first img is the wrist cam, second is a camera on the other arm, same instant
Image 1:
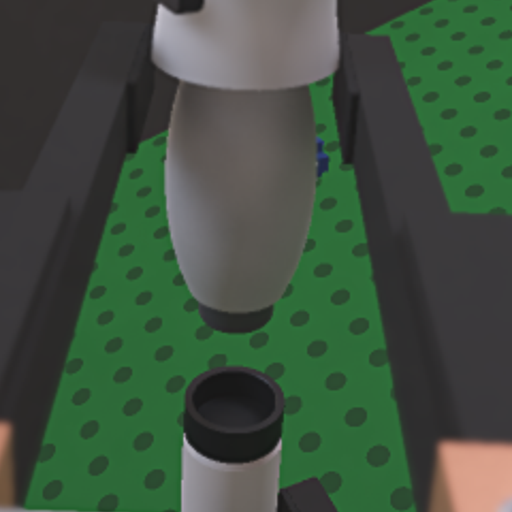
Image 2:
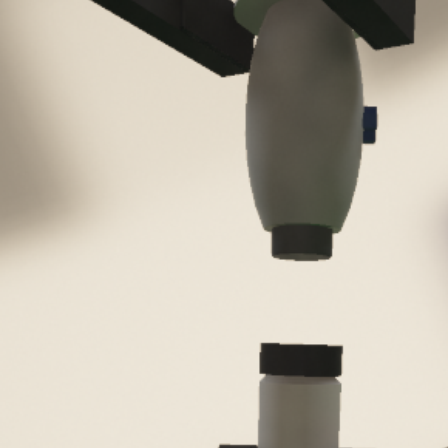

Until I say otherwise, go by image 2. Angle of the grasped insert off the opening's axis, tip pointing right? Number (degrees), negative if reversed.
1
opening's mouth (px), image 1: x=234, y=397
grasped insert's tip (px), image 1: x=235, y=312
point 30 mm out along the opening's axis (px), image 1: x=241, y=263
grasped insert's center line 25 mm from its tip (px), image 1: x=240, y=192
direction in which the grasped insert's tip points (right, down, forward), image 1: [-0.04, 0.94, 0.35]
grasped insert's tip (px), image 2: x=301, y=257
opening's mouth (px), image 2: x=301, y=344
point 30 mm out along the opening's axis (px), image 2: x=305, y=210
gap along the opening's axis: 20 mm
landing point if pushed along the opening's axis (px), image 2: x=298, y=343
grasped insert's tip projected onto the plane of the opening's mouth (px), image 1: x=231, y=398

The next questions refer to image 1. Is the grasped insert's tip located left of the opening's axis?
yes
